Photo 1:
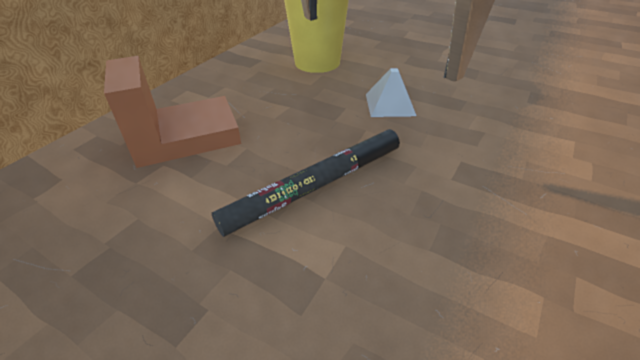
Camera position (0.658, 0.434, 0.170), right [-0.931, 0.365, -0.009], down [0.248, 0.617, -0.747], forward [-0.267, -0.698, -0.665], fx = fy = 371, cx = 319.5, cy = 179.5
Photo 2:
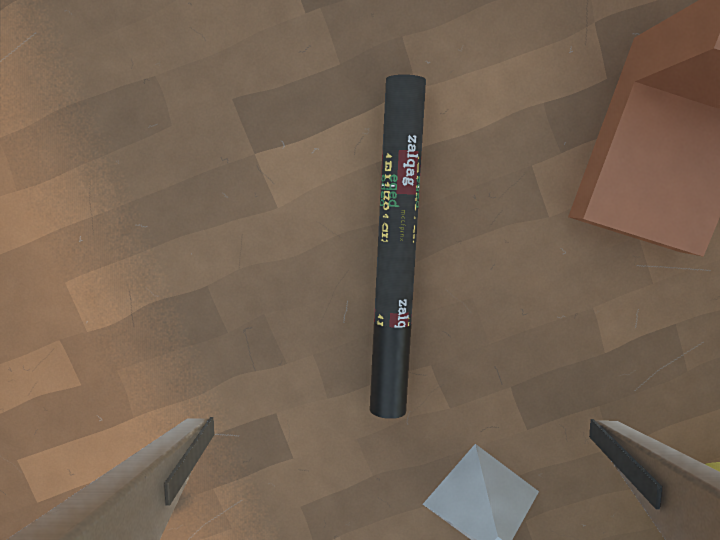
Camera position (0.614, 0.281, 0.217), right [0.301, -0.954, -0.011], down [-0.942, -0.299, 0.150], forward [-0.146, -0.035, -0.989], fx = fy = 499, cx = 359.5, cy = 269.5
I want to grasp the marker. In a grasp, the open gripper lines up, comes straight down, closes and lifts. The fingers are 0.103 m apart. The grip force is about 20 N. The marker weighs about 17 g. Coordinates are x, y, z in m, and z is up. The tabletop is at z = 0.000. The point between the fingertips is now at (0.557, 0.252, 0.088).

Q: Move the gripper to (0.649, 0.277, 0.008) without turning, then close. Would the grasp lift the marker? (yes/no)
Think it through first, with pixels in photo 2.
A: Open fingertips: (272, 114) and (527, 114)
Their height above the table: 0.008 m
Way in: clear.
The fingers overlap it by 0.008 m from their tips.
Width at the pads: 0.015 m
Once gripped, the pads press on it head-on.
Weight: about 17 g
Center of mass: (396, 254), 0.057 m horizontally from the middle of where it's gripped
The pads can hold that.
Answer: yes
